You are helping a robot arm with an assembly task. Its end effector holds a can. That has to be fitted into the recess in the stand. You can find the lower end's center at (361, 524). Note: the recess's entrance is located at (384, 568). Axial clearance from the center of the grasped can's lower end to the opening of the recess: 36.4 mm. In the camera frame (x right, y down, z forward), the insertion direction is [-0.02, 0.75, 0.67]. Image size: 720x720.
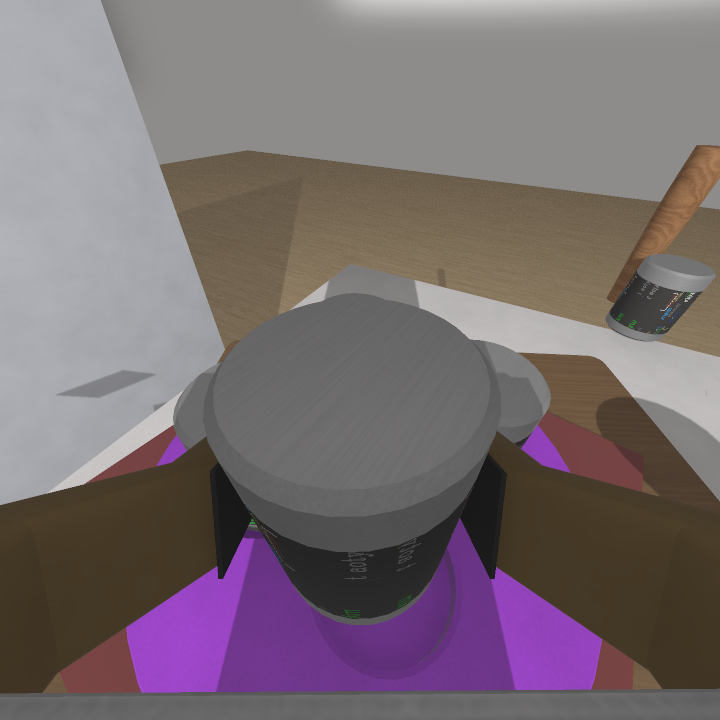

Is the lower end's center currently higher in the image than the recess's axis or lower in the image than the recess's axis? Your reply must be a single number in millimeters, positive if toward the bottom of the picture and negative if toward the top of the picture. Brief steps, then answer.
Lower end at (361, 524), recess at (384, 568)
Gap along the axis ≈ 36.4 mm
Pushed straight in, it lands at (358, 561)
Its miss has a component of 7.0 px toward the top of the picture
Scale that way ≈ 3.13 px/mm
Offset = 7.0 / 3.13 = 2.2 mm
Answer: -2.2

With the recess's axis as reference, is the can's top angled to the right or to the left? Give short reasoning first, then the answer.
Lower end at (361, 524)
50 mm back along its center line: (354, 416)
If it were straight, that would be at (368, 422)
The difference has a component of 13.8 px to the left
At about 5.31 px/mm, that's 13.8 / 5.31 = 2.6 mm
Its top leans asin(2.6 / 50) = 3° that way, so its lower end points to the right
Answer: left

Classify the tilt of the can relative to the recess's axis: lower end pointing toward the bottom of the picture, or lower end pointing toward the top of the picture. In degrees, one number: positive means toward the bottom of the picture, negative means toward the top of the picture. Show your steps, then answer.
Lower end at (361, 524)
50 mm back along its center line: (354, 416)
If it were straight, that would be at (368, 422)
The difference has a component of 5.6 px toward the top of the picture
At about 4.32 px/mm, that's 5.6 / 4.32 = 1.3 mm
Its top leans asin(1.3 / 50) = 1° that way, so its lower end points toward the bottom of the picture
Answer: 1
